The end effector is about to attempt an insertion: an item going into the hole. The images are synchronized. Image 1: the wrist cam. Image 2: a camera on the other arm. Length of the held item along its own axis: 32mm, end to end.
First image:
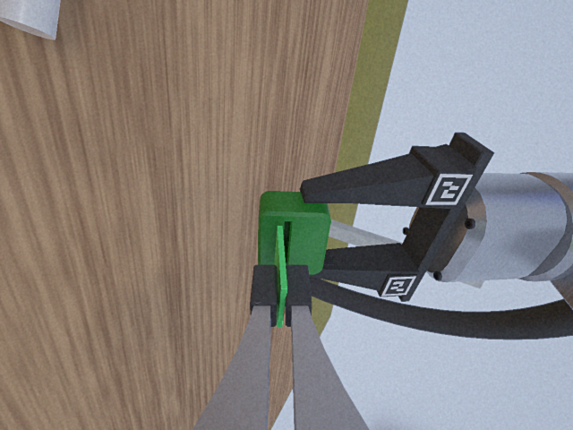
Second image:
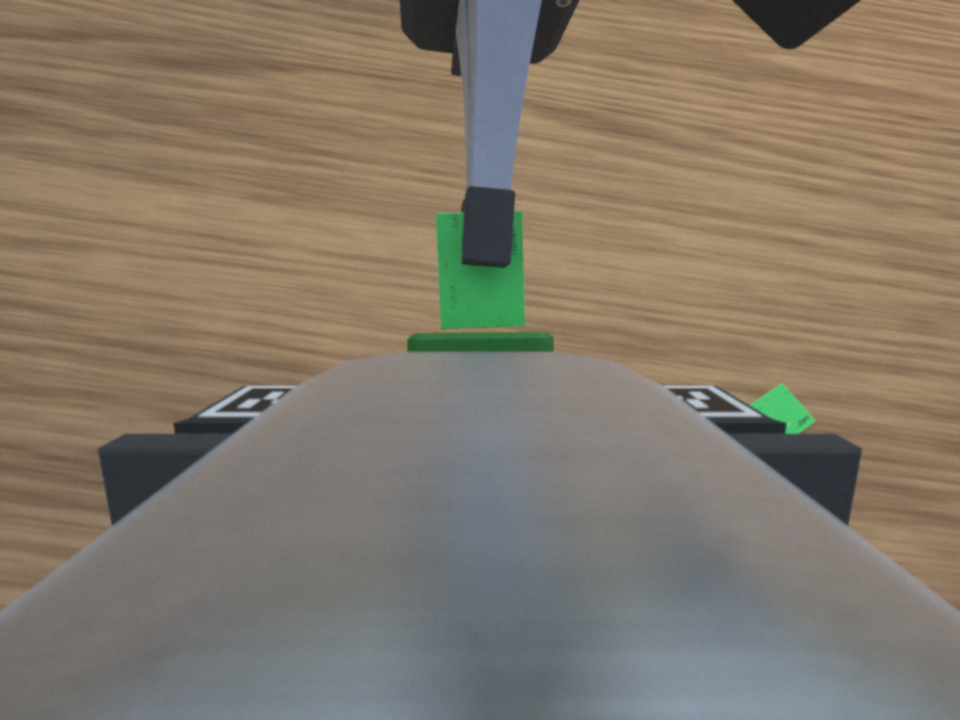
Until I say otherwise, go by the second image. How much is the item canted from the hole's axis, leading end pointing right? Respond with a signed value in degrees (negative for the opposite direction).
1.3
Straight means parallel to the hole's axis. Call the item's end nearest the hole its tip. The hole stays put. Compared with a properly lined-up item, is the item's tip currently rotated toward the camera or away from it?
The tip is rotated 2.9° away from the camera.
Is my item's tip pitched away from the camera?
Yes.
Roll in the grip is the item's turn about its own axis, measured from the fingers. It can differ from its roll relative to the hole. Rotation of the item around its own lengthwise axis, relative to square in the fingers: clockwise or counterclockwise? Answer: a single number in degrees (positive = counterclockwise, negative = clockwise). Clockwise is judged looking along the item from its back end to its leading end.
-4.0
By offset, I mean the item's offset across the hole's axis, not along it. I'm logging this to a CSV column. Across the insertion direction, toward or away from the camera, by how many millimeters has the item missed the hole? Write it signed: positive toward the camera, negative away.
-3.5
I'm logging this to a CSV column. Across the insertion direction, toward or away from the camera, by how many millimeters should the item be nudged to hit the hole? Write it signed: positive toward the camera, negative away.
3.5
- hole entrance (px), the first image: x=285, y=244
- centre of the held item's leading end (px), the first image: x=277, y=246
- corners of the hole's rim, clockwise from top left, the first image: x=284, y=222, x=290, y=222, x=287, y=263, x=281, y=263
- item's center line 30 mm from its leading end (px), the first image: x=281, y=305
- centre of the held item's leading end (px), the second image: x=482, y=327
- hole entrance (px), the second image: x=483, y=332
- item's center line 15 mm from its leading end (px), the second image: x=481, y=274
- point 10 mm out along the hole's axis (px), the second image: x=483, y=296
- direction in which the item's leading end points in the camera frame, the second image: [0.03, 0.99, 0.12]
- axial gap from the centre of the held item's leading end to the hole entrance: 1.3 mm
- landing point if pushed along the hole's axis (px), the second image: x=482, y=332
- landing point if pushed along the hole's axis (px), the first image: x=278, y=244
